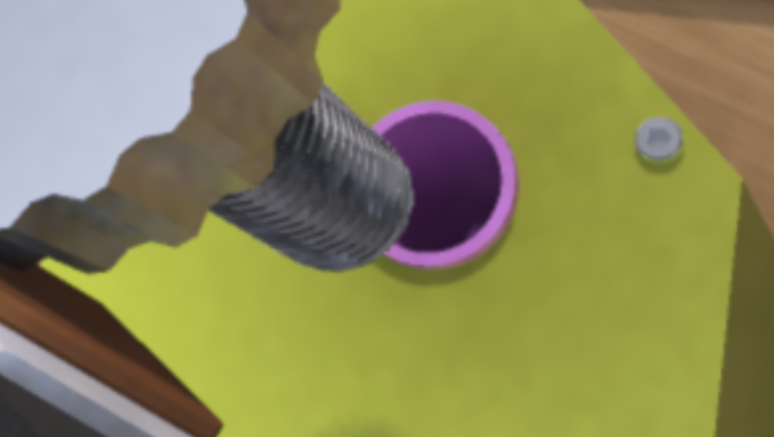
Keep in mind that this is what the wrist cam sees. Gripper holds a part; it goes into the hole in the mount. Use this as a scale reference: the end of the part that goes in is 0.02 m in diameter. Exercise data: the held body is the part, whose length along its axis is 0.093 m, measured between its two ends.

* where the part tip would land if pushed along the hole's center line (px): (404, 248)
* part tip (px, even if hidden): (338, 199)
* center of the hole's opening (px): (428, 181)
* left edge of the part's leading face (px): (272, 209)
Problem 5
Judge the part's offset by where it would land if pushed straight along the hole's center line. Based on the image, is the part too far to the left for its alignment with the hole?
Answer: Yes
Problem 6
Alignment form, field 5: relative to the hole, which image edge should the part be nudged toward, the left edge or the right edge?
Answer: Right edge
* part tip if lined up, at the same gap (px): (366, 126)
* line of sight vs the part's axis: 22°
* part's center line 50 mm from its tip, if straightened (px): (174, 76)
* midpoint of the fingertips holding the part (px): (132, 58)
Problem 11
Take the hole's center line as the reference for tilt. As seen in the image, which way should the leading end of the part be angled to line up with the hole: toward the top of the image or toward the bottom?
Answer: bottom
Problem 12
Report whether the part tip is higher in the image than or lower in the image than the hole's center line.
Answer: lower
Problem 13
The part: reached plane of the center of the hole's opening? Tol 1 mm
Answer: no
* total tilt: 3°
